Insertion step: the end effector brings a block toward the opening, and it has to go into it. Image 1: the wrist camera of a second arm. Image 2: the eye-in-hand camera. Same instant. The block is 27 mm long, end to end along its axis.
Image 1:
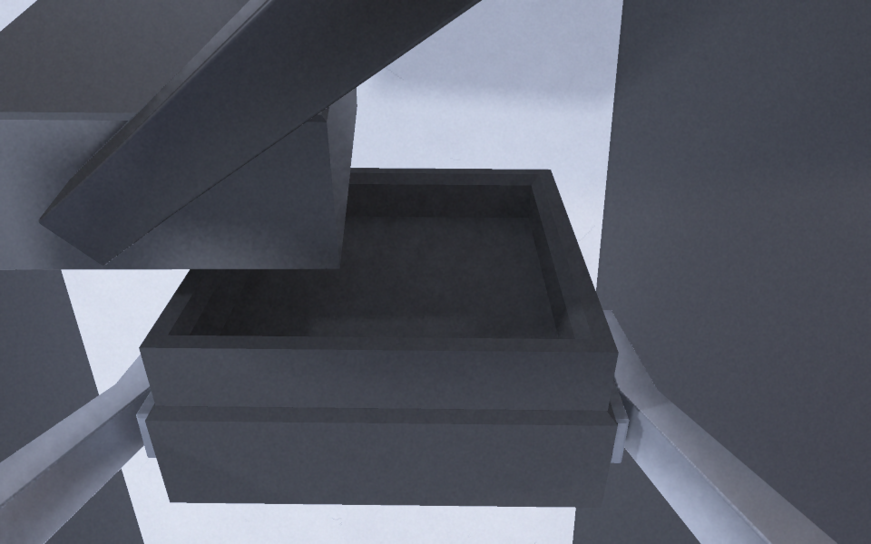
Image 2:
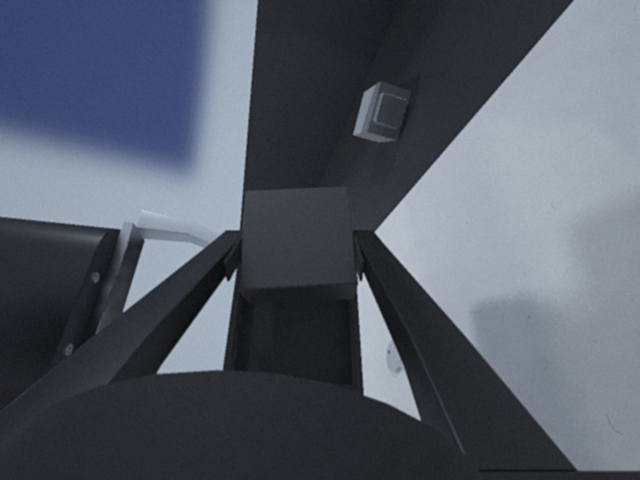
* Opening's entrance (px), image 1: [393, 237]
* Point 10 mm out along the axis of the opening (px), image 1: [392, 190]
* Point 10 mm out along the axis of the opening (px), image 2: [299, 318]
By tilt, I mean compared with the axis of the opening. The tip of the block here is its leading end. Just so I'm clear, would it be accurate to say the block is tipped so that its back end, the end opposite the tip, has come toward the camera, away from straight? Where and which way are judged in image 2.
Yes
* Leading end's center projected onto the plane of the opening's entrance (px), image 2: [298, 263]
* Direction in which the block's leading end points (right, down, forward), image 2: [0.00, 0.44, 0.90]
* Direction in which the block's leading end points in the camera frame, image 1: [-0.03, 0.75, 0.66]
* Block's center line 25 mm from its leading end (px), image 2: [297, 234]
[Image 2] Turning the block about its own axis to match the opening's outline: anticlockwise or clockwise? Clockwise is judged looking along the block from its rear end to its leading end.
Clockwise
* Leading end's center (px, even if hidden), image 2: [300, 255]
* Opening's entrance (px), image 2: [296, 322]
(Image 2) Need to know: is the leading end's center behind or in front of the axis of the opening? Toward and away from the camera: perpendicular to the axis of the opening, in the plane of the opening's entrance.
Behind
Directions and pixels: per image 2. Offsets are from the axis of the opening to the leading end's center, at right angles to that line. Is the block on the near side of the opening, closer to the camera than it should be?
No
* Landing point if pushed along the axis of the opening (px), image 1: [216, 237]
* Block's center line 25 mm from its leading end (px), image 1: [173, 44]
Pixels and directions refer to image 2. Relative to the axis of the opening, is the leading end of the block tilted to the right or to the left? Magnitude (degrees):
Right, 10 degrees
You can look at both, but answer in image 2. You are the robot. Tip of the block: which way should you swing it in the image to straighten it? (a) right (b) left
b
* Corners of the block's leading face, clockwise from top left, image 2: [256, 217], [342, 213], [351, 298], [252, 303]
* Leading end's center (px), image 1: [205, 176]
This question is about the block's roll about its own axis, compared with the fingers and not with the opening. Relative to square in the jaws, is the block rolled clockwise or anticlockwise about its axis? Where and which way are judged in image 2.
Anticlockwise
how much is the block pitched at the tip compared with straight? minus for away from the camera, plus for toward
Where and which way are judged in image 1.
-11°
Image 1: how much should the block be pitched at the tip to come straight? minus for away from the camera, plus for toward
+11°
